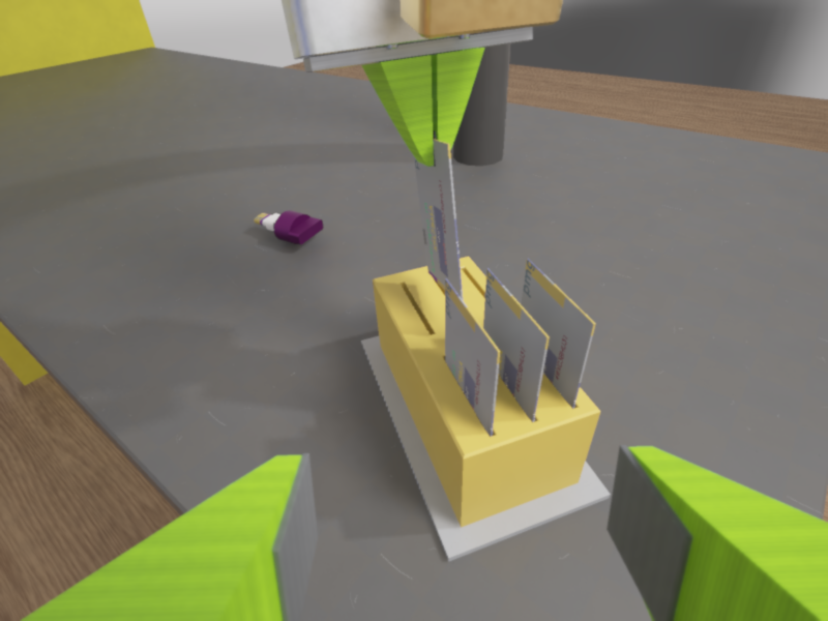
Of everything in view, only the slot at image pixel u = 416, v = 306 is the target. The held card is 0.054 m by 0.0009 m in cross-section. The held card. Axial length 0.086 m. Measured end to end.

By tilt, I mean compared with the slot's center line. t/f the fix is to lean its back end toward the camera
true

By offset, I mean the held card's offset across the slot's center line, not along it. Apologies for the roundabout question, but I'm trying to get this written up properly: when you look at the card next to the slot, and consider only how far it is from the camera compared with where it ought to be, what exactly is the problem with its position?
It's too close to the camera

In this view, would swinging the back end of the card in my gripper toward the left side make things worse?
Yes

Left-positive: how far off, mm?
-17.4 mm
